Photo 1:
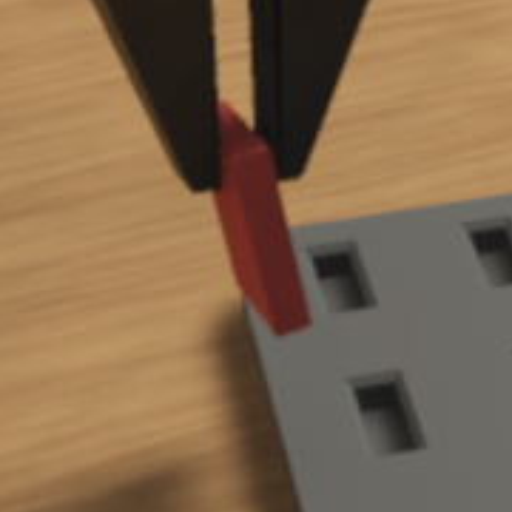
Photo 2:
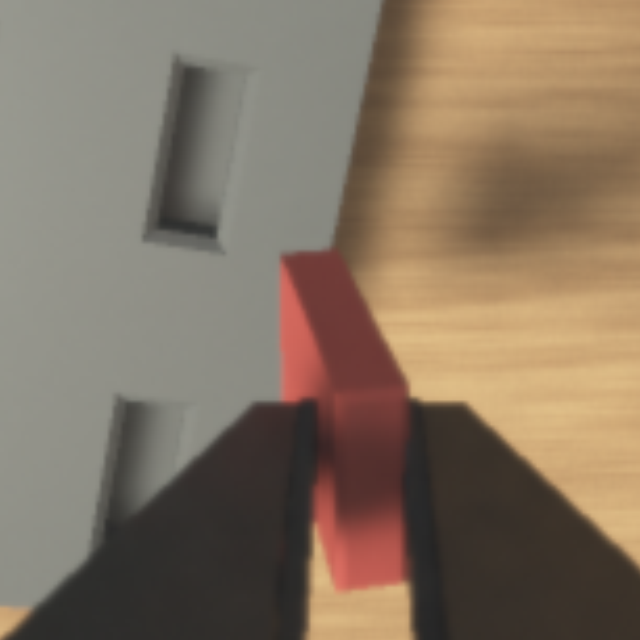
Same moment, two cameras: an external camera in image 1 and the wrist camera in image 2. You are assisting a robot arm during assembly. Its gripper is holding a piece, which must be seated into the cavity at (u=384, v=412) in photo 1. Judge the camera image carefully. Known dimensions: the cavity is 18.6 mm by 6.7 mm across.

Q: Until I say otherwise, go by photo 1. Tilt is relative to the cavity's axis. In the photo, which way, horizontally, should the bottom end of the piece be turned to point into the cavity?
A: Left
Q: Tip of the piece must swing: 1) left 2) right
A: 1
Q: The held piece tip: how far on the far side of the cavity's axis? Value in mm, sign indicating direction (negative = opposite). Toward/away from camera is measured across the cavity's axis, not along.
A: 11
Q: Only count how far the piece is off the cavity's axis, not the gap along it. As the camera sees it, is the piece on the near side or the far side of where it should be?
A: the far side
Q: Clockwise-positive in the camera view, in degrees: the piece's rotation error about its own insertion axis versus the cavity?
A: -12°
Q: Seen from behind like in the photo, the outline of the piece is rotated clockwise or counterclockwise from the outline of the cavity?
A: counterclockwise
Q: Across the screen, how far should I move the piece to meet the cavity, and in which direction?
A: 14 mm to the right
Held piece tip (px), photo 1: (274, 307)
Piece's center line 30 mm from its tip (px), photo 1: (228, 129)
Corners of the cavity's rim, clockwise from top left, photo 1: (351, 382), (393, 374), (418, 444), (374, 452)
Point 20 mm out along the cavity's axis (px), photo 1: (372, 302)
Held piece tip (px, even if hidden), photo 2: (308, 330)
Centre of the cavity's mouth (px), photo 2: (201, 155)
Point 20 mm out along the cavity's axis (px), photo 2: (201, 207)
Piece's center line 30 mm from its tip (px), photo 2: (372, 492)
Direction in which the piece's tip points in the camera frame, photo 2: [-0.20, -0.29, 0.94]
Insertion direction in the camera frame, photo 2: [-0.13, -0.24, 0.96]
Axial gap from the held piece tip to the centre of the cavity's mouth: 13 mm
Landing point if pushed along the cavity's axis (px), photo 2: (298, 285)
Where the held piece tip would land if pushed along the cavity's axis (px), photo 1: (285, 379)
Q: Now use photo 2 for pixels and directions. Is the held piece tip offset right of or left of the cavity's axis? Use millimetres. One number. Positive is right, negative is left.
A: 9
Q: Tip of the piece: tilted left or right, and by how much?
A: Left by 4°
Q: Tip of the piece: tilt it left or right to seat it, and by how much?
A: Right by 4°
